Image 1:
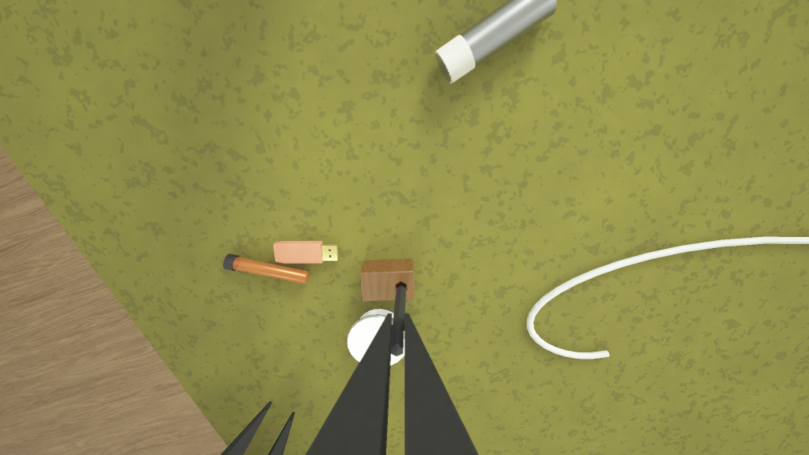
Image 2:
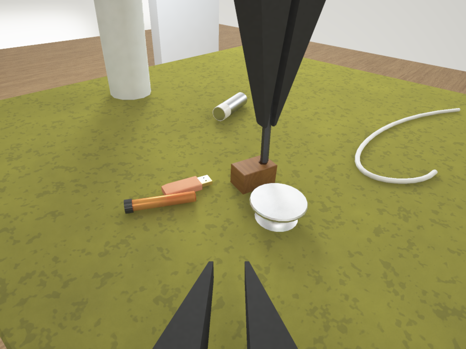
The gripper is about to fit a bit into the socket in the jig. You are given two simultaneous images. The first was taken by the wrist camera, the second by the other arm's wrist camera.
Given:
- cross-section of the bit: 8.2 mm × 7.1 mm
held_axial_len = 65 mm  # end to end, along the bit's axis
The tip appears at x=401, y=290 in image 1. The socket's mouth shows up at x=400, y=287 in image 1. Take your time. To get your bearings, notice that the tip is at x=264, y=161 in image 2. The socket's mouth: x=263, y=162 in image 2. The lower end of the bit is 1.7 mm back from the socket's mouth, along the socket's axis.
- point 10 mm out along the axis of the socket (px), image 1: x=400, y=294
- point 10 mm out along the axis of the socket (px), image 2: x=263, y=153
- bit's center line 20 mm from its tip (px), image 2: x=265, y=143
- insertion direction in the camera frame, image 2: [-0.04, 0.82, 0.57]
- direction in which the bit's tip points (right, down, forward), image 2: [-0.01, 0.82, 0.57]
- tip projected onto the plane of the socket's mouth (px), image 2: x=264, y=162
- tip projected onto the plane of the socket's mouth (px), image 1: x=401, y=289

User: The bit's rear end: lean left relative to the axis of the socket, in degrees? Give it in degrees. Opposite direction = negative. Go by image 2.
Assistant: 2

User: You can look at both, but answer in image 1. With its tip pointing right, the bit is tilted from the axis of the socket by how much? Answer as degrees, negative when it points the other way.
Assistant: 2

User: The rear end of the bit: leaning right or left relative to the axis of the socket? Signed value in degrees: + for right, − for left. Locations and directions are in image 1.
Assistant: -2
